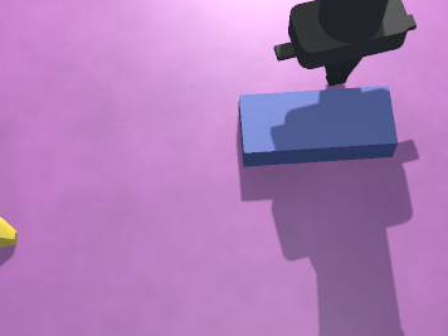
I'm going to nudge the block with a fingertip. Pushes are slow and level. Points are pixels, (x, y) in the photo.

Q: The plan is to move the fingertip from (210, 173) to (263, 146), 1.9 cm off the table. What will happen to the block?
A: It slides along with almost no turn.
